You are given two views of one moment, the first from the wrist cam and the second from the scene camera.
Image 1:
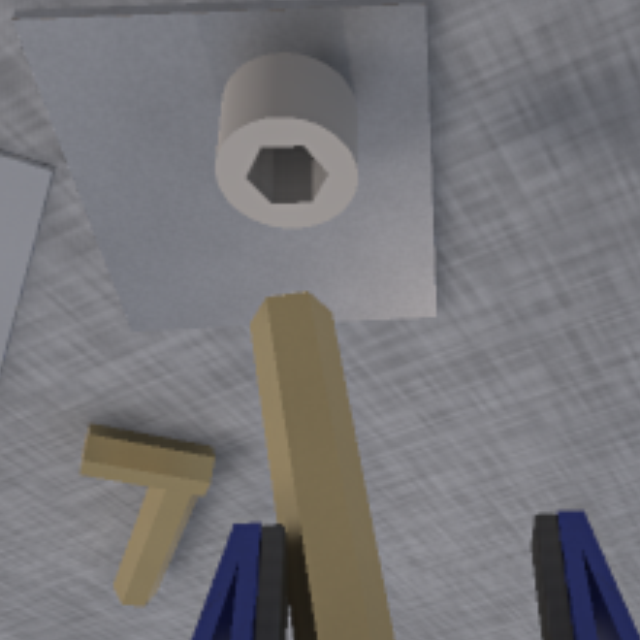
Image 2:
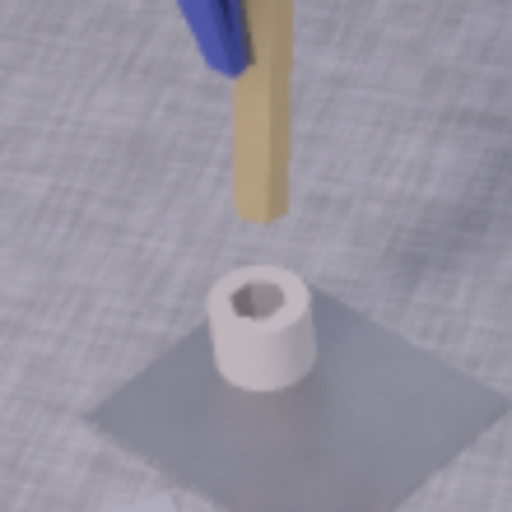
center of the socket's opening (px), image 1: (287, 175)
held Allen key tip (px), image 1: (290, 314)
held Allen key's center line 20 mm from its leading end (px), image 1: (313, 451)
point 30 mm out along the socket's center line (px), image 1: (278, 355)
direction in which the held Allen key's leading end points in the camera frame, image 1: [-0.21, -0.83, 0.52]
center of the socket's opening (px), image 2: (257, 299)
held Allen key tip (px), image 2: (260, 210)
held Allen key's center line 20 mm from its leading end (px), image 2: (261, 105)
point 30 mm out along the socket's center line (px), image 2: (237, 160)
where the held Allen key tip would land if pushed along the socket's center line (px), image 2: (273, 305)
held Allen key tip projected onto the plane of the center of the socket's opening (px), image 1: (295, 195)
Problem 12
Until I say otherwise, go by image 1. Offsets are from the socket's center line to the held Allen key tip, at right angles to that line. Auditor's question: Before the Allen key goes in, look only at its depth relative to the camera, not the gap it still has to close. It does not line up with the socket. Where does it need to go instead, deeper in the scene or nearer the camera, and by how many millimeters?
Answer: Nearer the camera, 3.1 mm
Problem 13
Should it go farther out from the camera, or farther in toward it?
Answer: Farther in toward the camera, 3.1 mm.
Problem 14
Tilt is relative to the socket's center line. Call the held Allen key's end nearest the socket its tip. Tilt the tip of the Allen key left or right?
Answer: Right
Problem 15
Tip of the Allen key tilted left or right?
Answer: Left
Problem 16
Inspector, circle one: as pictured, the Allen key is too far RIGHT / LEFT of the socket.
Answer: Right
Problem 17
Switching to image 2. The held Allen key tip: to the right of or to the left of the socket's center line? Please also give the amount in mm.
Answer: 2.6 mm right
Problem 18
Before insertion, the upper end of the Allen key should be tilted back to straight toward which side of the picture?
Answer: Left
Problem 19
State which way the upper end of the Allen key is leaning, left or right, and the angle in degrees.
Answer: Right, 7.9 degrees
